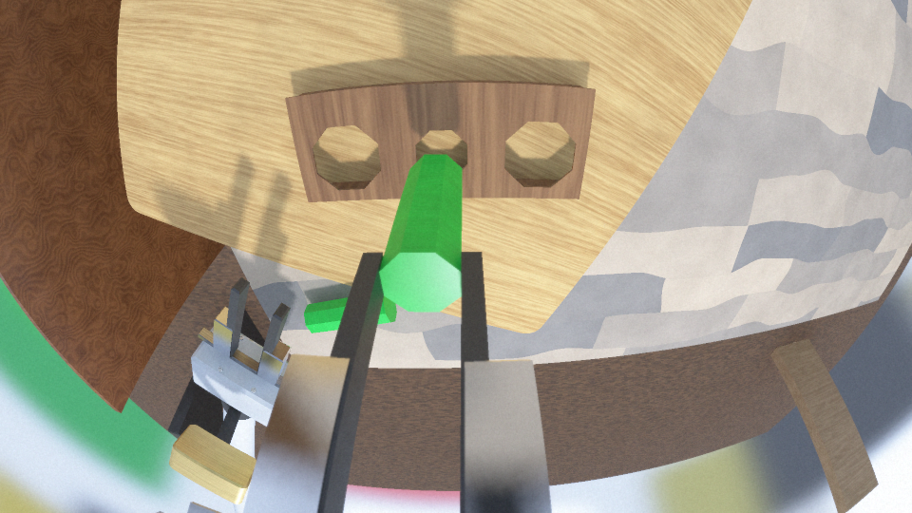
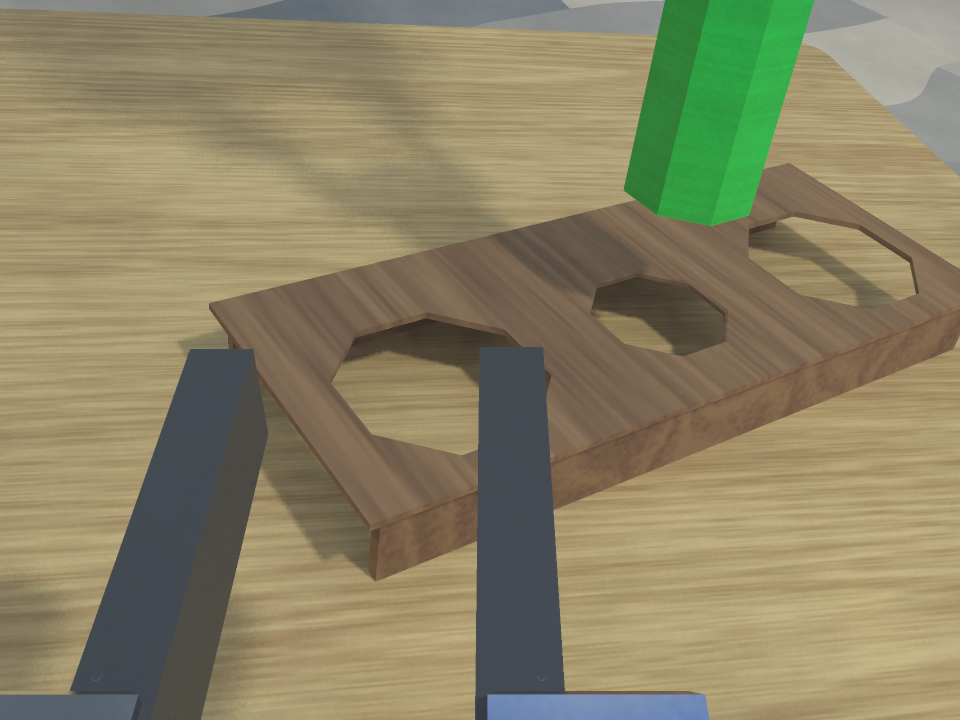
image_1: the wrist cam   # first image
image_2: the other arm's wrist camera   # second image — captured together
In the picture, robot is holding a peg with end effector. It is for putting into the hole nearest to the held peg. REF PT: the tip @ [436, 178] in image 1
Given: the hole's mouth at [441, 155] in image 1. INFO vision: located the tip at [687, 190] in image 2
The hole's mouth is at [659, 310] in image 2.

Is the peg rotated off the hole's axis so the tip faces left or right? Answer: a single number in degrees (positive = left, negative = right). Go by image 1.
0
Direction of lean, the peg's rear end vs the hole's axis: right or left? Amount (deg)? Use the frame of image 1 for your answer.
0°
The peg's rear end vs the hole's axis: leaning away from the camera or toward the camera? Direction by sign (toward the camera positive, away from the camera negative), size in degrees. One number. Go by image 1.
0
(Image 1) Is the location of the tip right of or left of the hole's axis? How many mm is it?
Left, 1.2 mm
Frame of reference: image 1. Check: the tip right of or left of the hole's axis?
Left
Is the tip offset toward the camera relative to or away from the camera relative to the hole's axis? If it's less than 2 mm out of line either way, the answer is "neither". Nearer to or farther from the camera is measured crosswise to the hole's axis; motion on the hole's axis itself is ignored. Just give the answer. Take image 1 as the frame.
neither
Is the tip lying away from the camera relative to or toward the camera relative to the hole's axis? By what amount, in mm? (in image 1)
Away, 0.2 mm
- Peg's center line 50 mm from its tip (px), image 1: [428, 229]
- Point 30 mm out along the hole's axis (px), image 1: [438, 175]
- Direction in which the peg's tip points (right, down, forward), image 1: [0.02, -0.62, 0.78]
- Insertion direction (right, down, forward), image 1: [0.01, -0.62, 0.78]
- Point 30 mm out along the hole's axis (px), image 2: [687, 203]
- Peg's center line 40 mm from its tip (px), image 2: [732, 16]
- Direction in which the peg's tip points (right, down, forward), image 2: [-0.11, 0.78, 0.61]
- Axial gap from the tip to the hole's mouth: 33.5 mm
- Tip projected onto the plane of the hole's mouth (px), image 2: [655, 312]
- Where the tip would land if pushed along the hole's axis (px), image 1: [439, 155]
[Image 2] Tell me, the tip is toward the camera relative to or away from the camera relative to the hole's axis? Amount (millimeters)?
Toward, 0.9 mm
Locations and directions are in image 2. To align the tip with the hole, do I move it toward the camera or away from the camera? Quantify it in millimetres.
Away, 0.9 mm
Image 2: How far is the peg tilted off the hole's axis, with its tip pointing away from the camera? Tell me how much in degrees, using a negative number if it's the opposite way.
0
